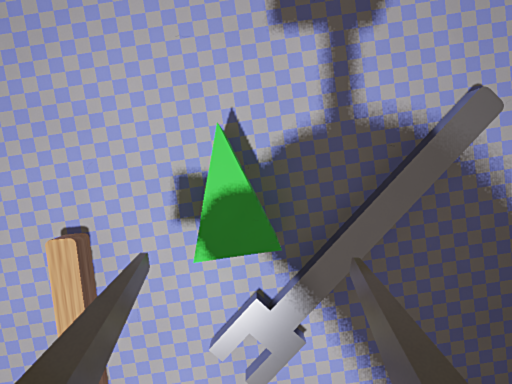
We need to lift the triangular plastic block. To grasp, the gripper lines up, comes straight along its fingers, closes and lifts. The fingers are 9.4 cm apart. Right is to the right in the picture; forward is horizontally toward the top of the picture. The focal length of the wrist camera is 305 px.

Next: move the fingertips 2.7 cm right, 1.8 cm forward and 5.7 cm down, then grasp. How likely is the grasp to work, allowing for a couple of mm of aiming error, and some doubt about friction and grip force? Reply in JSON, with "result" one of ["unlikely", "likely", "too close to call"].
{"result": "unlikely"}

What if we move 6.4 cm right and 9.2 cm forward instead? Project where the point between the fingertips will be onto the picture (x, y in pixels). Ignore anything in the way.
(393, 59)

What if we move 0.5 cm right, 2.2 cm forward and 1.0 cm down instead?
(261, 211)

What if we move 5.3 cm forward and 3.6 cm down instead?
(250, 151)
